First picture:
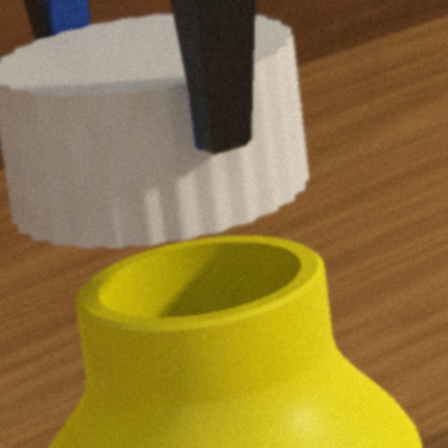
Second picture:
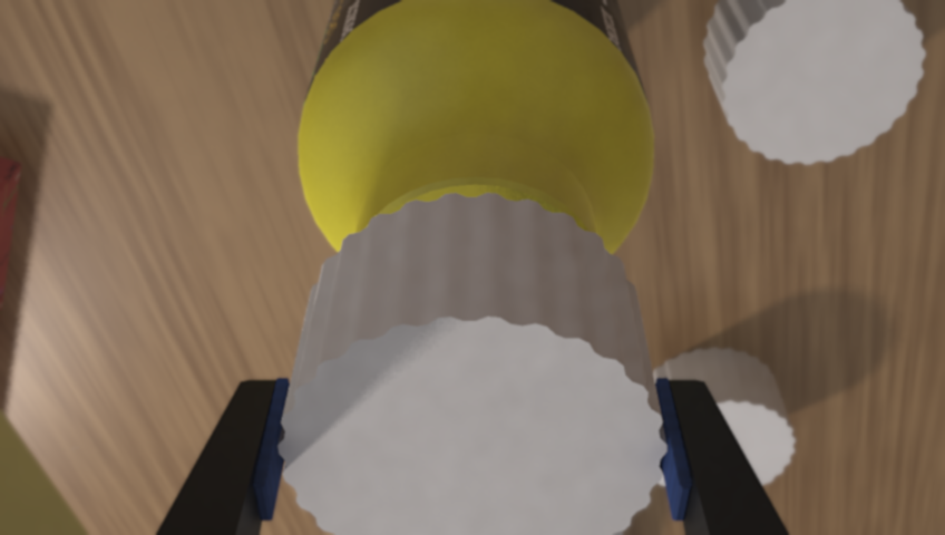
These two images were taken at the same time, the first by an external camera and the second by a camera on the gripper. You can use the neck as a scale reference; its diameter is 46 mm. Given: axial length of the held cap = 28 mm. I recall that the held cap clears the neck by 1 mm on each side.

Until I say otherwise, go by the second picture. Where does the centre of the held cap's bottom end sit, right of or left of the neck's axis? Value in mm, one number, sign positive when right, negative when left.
0
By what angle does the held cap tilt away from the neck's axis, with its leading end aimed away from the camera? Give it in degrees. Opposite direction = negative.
0
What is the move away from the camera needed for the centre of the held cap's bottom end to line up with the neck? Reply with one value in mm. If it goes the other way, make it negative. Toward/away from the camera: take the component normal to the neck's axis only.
6
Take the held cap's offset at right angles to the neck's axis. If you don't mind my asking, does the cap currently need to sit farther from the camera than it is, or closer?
farther
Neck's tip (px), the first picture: (200, 278)
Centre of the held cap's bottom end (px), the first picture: (162, 194)
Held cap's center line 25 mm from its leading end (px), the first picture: (145, 65)
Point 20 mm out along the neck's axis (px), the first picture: (187, 177)
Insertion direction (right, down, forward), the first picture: [0.07, 0.97, 0.22]
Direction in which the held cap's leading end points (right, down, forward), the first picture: [0.07, 0.97, 0.22]
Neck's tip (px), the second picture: (475, 288)
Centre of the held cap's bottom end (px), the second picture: (473, 331)
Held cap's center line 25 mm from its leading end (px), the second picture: (472, 449)
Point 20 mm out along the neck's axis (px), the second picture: (475, 364)
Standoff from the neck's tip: 18 mm
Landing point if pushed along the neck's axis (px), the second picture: (473, 263)
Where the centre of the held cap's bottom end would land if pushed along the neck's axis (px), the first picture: (174, 287)
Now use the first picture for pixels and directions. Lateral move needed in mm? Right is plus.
5 mm
